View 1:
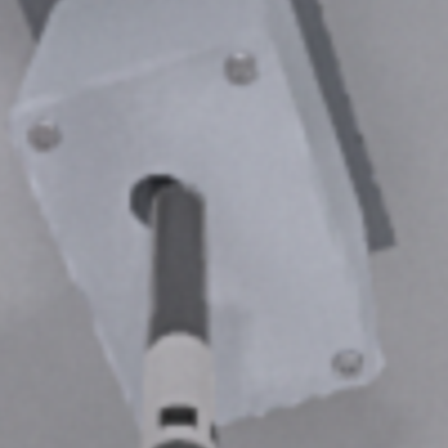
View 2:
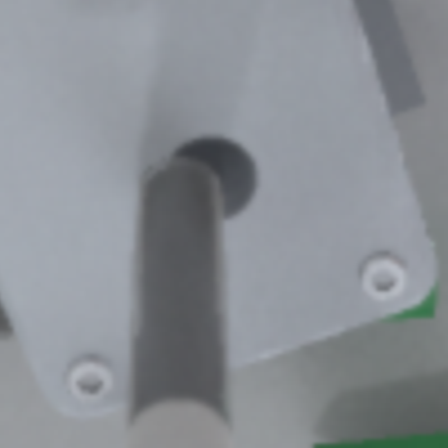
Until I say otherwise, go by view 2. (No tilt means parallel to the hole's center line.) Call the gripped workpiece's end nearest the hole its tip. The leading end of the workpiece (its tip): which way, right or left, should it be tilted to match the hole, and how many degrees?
Left, 3°
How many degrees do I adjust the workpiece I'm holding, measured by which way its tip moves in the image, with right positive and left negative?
-3°
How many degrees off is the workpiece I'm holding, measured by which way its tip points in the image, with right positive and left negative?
3°
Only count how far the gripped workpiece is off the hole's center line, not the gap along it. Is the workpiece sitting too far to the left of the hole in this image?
Yes
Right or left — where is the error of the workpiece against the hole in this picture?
Left
